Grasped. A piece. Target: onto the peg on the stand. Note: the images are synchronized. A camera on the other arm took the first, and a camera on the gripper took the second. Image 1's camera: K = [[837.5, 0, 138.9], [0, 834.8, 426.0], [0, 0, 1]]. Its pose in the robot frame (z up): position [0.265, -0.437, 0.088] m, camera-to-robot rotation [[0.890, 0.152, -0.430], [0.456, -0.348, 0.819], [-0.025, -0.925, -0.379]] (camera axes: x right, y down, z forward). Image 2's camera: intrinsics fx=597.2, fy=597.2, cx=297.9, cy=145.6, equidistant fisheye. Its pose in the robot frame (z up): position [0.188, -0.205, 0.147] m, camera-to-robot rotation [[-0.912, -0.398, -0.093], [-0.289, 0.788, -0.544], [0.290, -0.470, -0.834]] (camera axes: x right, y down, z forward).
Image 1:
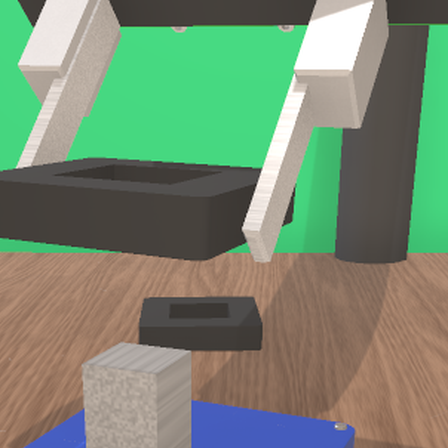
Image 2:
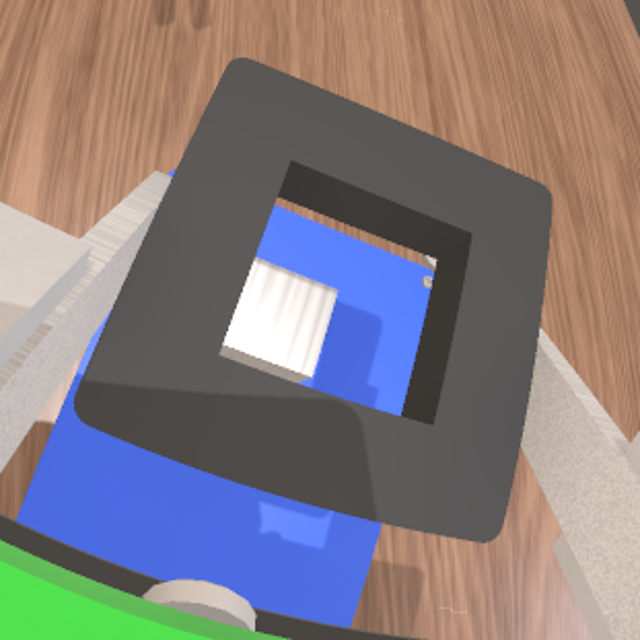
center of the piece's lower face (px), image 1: (138, 227)
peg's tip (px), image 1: (137, 357)
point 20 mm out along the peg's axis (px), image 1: (135, 284)
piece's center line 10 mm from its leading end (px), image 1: (139, 188)
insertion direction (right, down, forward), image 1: [0.03, 0.93, 0.38]
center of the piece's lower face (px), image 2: (333, 311)
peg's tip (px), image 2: (281, 315)
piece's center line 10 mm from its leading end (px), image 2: (352, 296)
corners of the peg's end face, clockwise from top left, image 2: (252, 255), (338, 290), (312, 377), (219, 342)
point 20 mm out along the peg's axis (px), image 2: (308, 293)
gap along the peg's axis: 33.8 mm
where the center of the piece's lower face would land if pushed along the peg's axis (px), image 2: (280, 345)
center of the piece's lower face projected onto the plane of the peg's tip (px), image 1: (141, 350)
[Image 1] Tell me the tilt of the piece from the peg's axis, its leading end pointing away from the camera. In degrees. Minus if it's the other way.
1
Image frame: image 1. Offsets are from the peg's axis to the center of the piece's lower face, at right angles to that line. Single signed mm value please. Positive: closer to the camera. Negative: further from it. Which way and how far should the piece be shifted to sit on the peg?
6.7
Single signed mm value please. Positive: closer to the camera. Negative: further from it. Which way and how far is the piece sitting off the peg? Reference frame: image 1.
-6.7
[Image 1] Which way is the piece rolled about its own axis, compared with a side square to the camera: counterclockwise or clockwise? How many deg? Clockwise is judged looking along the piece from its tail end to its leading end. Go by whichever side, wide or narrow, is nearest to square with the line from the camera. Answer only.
27 degrees clockwise
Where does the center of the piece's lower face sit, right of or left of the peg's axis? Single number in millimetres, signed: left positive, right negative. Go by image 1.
-1.3
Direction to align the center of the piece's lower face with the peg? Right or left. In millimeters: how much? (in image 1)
1.3 mm left
